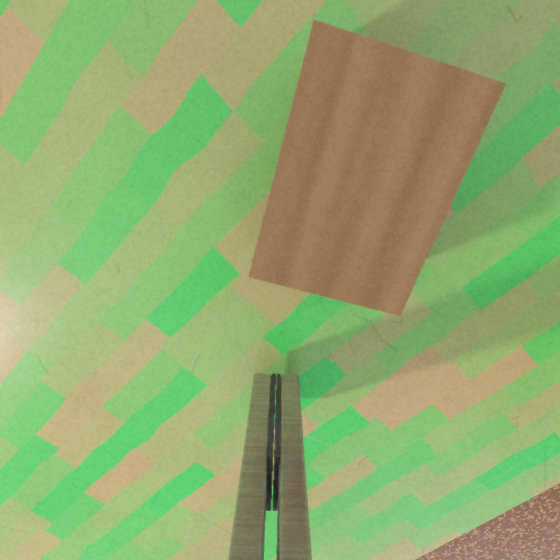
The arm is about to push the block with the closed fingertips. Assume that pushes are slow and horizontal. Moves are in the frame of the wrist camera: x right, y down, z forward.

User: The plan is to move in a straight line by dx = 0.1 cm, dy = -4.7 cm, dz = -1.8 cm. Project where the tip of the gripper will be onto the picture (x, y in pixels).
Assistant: [278, 228]

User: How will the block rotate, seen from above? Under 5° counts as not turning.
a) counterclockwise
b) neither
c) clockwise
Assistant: c
